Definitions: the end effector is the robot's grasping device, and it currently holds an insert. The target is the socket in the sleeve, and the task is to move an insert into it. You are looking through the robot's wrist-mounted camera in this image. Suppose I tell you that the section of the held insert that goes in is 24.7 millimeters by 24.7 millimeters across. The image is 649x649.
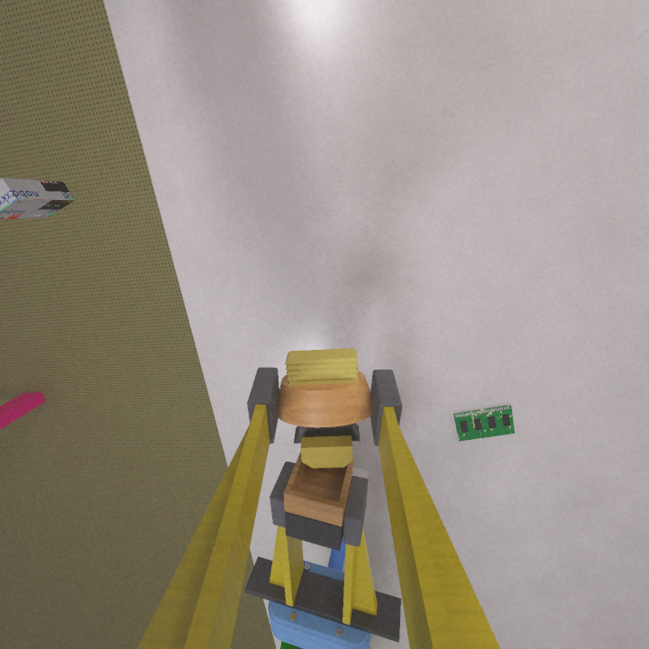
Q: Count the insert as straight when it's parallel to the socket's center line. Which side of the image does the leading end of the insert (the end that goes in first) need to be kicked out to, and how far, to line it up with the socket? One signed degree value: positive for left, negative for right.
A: 5°
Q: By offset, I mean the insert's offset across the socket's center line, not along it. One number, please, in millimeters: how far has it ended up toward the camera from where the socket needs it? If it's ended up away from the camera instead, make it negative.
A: +1.8 mm
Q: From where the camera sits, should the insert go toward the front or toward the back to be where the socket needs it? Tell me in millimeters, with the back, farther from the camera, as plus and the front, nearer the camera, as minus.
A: +1.8 mm
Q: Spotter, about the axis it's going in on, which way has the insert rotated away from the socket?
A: Counterclockwise
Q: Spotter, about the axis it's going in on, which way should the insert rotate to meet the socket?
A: Clockwise
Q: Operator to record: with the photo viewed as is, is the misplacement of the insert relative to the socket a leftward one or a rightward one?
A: Rightward
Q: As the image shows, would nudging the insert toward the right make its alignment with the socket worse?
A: Yes
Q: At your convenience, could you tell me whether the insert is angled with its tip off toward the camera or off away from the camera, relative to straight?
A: Toward
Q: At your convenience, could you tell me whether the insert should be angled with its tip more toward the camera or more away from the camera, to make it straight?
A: Away
